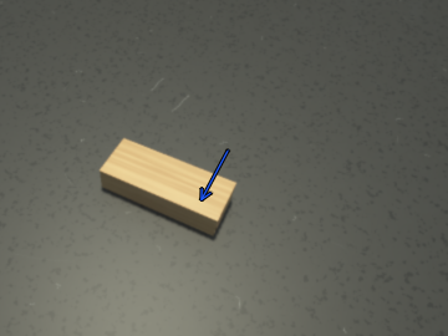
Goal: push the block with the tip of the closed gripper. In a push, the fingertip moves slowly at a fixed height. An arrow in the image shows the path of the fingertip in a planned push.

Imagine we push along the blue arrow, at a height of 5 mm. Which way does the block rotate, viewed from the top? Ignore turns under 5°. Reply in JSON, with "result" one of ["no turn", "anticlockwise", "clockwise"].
{"result": "clockwise"}
